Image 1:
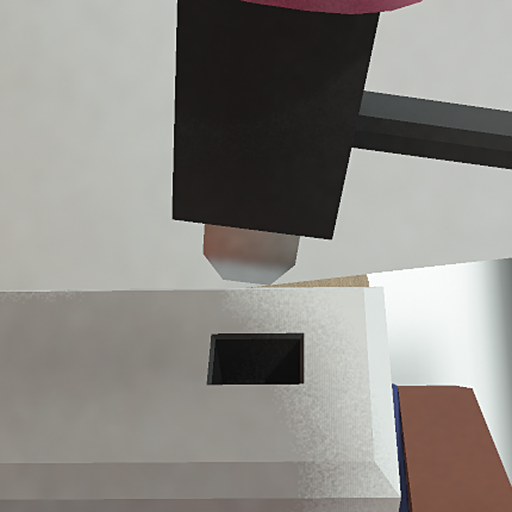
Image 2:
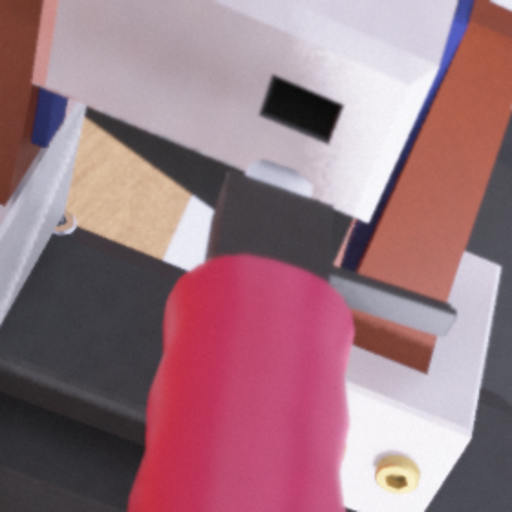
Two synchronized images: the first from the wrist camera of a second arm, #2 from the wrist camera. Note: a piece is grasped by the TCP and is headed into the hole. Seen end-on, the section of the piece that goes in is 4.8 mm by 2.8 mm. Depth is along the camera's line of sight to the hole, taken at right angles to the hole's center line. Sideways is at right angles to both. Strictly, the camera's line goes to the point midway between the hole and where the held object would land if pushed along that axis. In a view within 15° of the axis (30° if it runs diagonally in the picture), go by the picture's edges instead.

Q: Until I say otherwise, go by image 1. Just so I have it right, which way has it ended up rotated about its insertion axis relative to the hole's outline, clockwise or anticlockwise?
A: Clockwise
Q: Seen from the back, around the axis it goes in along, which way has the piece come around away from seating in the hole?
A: Clockwise
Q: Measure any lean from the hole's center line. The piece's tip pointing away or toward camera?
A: toward
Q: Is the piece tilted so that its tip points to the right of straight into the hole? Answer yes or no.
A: no
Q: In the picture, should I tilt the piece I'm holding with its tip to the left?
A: No
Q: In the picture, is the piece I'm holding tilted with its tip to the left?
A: Yes
